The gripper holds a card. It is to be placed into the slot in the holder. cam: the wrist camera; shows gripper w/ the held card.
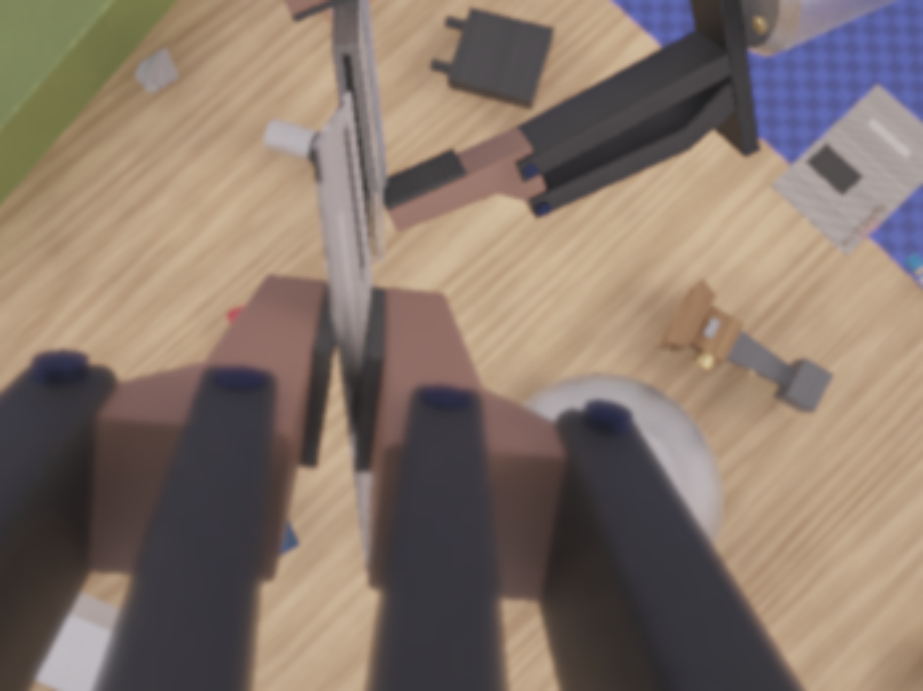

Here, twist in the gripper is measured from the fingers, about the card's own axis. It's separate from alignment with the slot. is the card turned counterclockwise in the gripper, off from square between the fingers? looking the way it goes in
yes

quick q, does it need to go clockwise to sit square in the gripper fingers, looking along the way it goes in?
yes

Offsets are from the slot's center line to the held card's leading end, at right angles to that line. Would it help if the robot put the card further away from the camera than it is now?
No

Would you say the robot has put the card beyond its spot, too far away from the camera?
Yes

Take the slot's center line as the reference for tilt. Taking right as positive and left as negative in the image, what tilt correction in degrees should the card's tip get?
-2°

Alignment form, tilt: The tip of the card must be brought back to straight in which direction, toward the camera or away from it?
The tip must be brought back 21° toward the camera.
